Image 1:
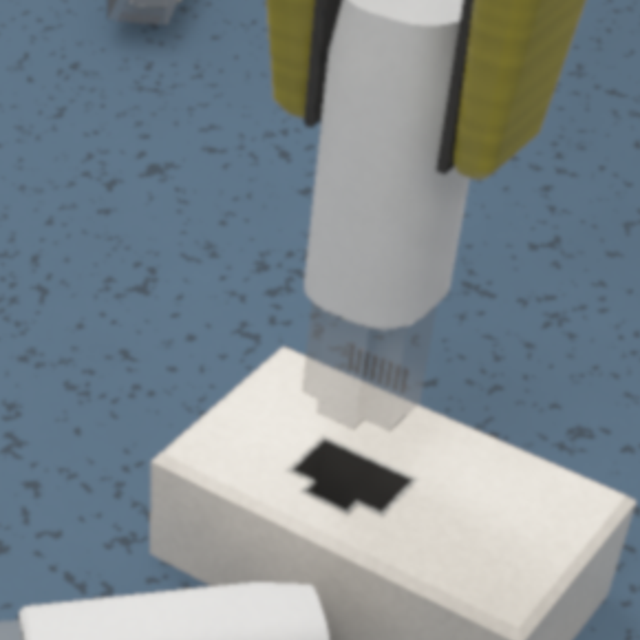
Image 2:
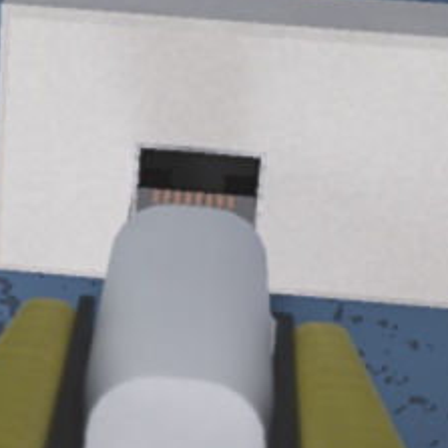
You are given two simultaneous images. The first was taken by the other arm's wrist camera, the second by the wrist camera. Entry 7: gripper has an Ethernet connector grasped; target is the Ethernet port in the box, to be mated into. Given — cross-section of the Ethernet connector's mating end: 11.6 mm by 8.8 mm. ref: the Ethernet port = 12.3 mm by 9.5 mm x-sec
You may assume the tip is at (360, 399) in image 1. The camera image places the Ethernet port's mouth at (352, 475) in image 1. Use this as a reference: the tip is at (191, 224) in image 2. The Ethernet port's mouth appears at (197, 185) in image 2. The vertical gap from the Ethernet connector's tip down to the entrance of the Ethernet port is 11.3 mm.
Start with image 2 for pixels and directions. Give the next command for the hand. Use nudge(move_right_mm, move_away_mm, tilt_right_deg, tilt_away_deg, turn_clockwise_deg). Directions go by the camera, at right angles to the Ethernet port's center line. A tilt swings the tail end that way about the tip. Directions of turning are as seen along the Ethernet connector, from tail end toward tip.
nudge(0.3, 0.1, 0, 1, 0)
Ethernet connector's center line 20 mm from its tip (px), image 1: (382, 249)
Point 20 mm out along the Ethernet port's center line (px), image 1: (370, 338)
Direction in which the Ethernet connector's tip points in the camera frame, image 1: [0.01, 0.73, 0.69]
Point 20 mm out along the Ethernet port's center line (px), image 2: (191, 258)
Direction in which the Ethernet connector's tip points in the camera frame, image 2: [0.08, -0.29, 0.95]
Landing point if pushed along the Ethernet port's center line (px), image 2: (194, 185)
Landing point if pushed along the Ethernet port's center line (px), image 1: (350, 473)
